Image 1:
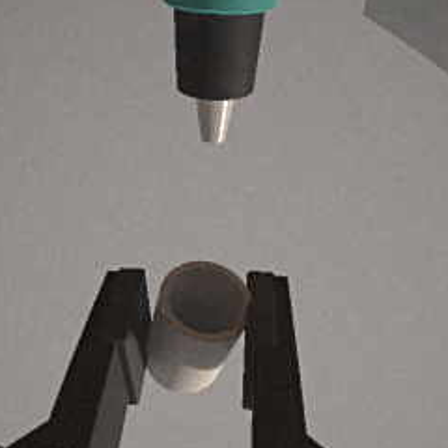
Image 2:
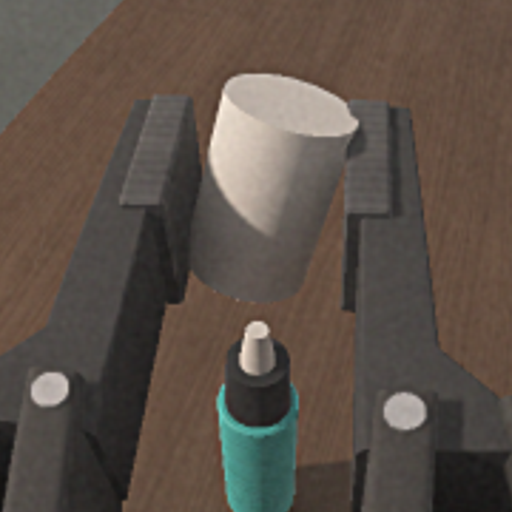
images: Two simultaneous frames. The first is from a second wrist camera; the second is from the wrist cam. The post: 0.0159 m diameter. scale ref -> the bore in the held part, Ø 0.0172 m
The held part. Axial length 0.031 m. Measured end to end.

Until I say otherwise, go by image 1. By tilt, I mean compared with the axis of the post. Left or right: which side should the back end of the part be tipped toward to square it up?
Right
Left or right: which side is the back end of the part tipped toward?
Left
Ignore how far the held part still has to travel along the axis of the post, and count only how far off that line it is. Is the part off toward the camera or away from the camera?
toward the camera
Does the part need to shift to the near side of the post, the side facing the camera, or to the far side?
far
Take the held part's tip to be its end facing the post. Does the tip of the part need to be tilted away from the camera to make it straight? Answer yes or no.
yes
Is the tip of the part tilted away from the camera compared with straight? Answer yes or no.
no
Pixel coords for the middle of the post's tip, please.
[212, 137]
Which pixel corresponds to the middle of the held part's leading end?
[206, 299]
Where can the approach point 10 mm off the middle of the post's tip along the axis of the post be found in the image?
[210, 180]
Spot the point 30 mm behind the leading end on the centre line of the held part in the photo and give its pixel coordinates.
[183, 356]
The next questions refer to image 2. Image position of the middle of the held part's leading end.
[245, 264]
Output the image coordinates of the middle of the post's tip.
[257, 330]
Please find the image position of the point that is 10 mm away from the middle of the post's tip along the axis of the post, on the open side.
[256, 299]
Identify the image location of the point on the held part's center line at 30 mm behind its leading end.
[291, 106]
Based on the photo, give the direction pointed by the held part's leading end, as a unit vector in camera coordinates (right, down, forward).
[-0.29, 0.84, 0.46]
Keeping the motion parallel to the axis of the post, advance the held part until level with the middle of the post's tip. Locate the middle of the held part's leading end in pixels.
[248, 375]
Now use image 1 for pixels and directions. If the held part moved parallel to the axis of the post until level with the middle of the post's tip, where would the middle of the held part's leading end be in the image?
[211, 166]
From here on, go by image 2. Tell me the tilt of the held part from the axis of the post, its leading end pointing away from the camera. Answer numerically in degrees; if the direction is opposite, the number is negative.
-12
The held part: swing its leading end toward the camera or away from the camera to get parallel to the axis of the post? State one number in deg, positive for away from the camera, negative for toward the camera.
12
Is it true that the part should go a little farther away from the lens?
Yes
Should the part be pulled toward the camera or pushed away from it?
pushed
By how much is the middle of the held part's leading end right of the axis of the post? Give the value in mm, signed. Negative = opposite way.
-2.0
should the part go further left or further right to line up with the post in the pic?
further right
